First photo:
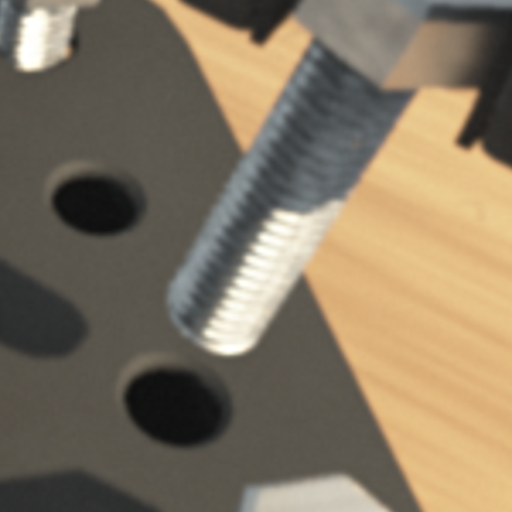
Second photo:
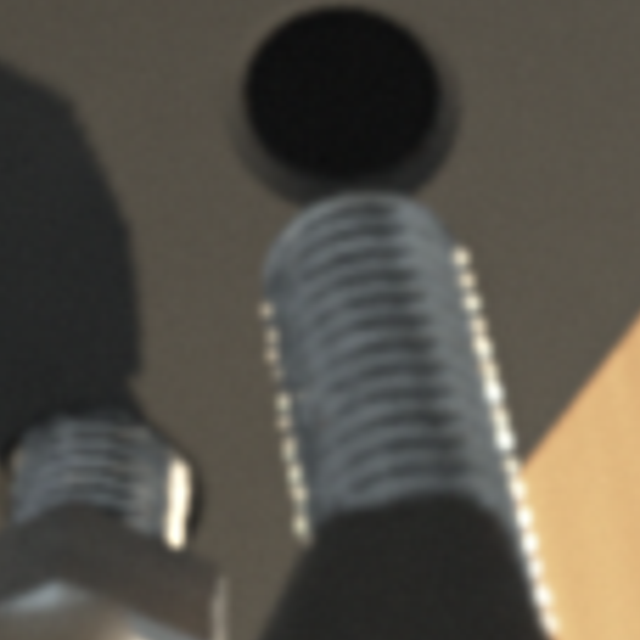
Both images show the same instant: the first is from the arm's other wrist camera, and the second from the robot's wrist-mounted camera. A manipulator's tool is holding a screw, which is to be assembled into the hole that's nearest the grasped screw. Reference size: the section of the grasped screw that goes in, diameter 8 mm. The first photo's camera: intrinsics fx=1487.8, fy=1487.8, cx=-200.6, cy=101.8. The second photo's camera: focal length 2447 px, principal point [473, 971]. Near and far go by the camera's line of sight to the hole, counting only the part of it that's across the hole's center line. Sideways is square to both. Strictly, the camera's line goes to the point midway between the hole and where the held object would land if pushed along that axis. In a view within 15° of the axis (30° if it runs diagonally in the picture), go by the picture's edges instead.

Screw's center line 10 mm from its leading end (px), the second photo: [397, 447]
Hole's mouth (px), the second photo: [342, 109]
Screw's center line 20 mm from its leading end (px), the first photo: [314, 145]
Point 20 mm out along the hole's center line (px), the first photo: [225, 252]
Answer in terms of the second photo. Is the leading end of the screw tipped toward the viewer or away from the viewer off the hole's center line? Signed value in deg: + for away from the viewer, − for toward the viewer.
-5
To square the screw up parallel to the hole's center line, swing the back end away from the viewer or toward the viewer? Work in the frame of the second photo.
Toward
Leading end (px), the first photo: [211, 314]
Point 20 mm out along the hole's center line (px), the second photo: [337, 397]
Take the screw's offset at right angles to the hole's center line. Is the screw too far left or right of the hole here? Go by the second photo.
right
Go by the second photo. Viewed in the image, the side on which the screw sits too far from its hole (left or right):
Right
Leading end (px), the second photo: [361, 271]
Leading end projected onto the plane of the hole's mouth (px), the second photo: [362, 115]
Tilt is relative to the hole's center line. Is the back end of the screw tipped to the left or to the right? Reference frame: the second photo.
right
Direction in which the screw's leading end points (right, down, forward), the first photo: [-0.18, 0.70, 0.69]
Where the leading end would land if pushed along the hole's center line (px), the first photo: [182, 395]
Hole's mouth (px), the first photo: [174, 399]
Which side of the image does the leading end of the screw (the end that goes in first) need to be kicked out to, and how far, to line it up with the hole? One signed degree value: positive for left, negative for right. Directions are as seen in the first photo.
-8°
